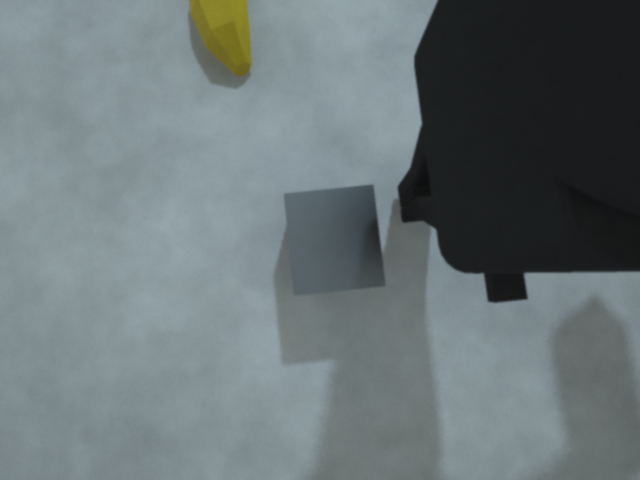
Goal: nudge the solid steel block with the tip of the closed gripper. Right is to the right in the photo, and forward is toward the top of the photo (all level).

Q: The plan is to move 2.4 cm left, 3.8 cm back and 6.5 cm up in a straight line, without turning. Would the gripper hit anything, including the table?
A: No.
